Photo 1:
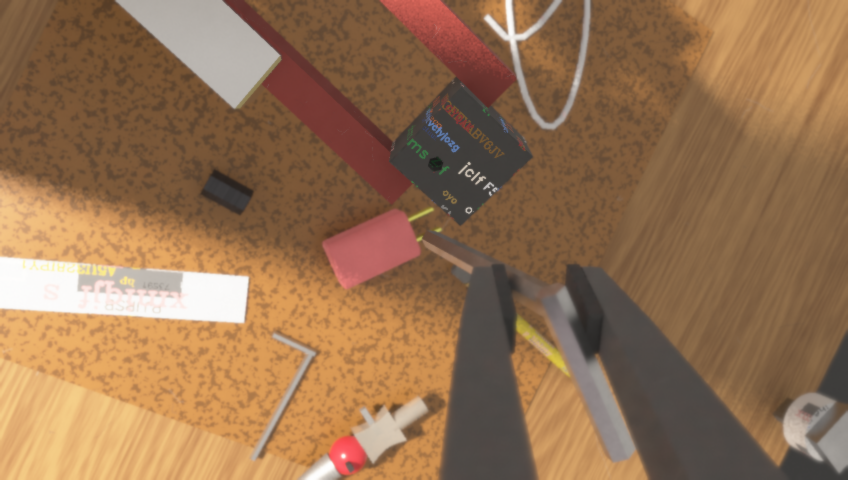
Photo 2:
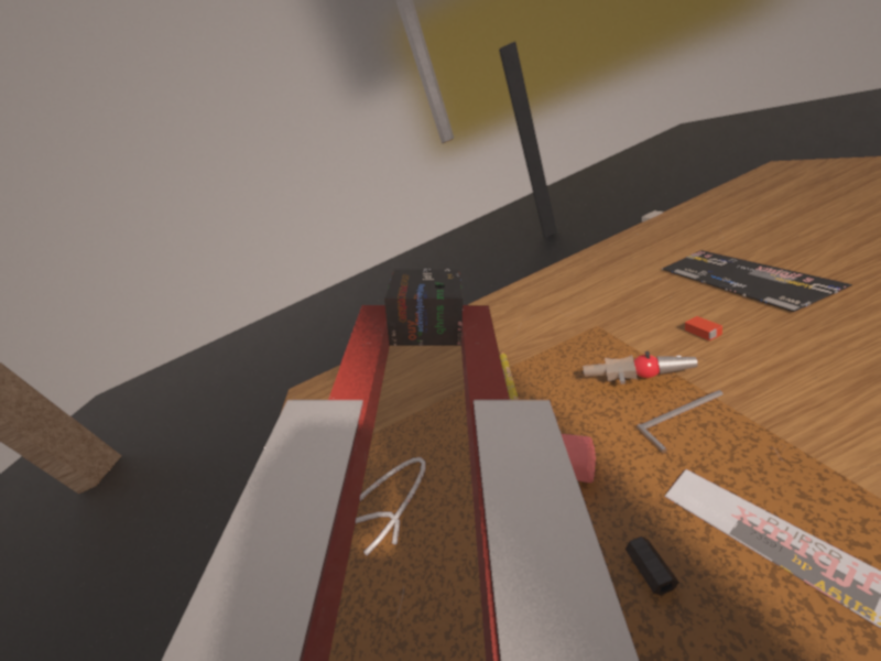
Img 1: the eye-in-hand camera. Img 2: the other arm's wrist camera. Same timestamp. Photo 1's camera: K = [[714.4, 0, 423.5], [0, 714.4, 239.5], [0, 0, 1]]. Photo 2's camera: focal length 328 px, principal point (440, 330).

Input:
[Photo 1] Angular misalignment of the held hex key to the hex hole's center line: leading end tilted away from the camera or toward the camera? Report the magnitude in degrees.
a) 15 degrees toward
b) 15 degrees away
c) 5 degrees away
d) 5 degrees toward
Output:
b

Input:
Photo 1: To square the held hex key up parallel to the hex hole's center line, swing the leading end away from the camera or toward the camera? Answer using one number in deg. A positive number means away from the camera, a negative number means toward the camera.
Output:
-15

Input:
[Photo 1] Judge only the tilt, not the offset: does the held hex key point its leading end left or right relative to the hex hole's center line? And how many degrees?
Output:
left, 14 degrees

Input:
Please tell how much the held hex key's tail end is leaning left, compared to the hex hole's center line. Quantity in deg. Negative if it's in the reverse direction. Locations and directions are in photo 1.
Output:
-14

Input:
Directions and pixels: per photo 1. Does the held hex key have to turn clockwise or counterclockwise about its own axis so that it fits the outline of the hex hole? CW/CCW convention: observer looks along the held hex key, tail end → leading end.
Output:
counterclockwise

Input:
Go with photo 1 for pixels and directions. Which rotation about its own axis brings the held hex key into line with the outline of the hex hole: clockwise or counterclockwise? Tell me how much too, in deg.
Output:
counterclockwise, 23 degrees

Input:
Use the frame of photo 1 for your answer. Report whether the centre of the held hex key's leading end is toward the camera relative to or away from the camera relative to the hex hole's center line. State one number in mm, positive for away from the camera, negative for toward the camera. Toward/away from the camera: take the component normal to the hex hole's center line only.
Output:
2

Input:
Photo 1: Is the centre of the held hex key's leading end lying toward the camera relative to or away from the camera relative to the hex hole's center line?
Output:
away

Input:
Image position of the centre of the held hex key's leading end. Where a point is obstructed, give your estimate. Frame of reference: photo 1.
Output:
(430, 238)

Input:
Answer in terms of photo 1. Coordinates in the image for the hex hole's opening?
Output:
(435, 164)

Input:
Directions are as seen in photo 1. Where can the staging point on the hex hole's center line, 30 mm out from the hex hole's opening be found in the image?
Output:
(436, 197)

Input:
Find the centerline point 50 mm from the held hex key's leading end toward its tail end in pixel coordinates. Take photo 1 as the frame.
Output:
(504, 277)

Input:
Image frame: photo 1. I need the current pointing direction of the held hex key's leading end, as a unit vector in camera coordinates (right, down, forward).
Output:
[-0.23, -0.13, 0.96]

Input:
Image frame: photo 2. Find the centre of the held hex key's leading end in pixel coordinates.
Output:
(448, 141)

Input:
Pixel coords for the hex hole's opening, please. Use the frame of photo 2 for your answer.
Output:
(439, 286)

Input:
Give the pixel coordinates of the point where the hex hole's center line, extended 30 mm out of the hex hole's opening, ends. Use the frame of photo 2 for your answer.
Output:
(439, 210)

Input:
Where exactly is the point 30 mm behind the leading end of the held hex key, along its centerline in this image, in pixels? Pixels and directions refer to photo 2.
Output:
(412, 27)

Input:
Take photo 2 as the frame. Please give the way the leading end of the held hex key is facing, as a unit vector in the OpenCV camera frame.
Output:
[0.35, 0.79, 0.50]

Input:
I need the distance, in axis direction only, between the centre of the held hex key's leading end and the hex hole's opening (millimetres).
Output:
52 mm

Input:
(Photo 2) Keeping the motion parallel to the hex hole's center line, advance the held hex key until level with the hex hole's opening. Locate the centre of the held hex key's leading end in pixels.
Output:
(446, 285)

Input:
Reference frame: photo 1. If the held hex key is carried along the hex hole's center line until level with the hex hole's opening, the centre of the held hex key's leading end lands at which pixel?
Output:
(430, 171)
